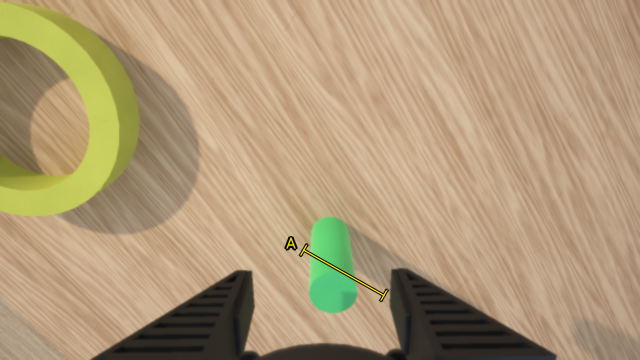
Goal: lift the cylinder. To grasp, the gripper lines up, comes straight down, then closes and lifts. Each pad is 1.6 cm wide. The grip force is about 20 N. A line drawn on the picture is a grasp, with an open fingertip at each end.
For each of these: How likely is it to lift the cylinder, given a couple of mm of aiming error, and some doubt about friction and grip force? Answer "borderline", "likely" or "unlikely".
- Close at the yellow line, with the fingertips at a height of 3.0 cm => likely
